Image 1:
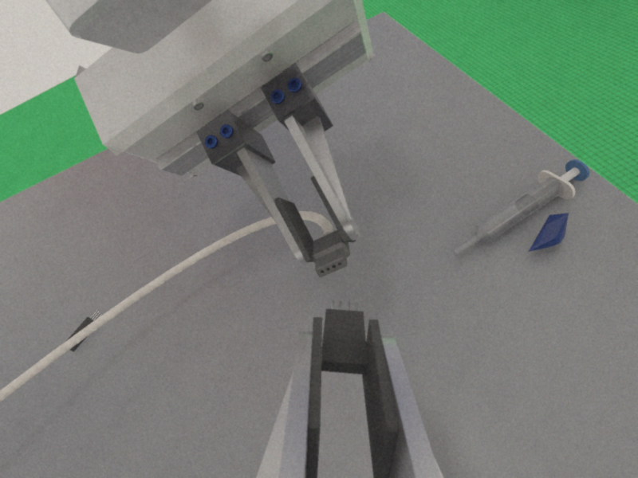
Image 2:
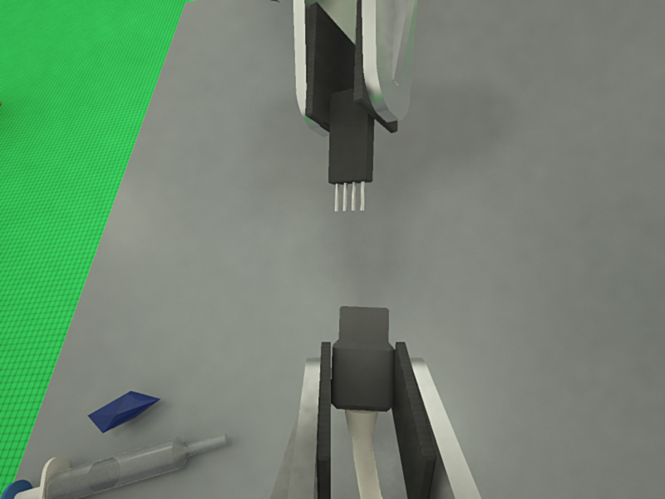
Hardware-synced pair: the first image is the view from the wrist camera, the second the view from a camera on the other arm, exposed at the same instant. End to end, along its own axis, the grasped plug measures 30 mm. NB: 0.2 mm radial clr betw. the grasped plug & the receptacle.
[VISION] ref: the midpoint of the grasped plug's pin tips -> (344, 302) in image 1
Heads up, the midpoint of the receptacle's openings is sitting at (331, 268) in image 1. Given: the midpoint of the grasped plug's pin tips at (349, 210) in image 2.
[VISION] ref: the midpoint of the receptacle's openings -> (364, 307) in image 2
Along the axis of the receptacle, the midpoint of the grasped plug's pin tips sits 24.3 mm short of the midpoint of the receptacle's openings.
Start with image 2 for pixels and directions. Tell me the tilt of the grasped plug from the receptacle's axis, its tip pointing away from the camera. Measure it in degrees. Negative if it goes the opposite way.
7
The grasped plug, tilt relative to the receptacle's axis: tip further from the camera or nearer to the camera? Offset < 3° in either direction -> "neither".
Further
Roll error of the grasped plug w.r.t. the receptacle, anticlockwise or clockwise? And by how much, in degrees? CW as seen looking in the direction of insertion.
Clockwise, 30°
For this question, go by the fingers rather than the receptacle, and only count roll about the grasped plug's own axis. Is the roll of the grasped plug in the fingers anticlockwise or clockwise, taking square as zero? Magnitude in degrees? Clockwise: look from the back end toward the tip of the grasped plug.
0°
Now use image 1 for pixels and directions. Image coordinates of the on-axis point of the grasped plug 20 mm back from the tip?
(343, 340)
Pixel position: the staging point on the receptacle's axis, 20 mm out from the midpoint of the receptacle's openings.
(331, 299)
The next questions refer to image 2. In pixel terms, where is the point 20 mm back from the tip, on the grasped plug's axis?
(351, 132)
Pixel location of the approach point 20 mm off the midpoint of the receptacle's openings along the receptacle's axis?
(366, 227)
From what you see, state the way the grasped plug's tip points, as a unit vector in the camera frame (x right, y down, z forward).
[-0.03, 1.00, 0.02]
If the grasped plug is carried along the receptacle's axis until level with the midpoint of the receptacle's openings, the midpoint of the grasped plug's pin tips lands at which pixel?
(346, 306)
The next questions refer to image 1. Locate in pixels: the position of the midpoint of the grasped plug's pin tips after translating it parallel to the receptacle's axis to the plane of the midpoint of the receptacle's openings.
(341, 263)
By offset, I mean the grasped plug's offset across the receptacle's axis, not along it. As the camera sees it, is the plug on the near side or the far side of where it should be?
the near side
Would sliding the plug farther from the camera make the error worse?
No
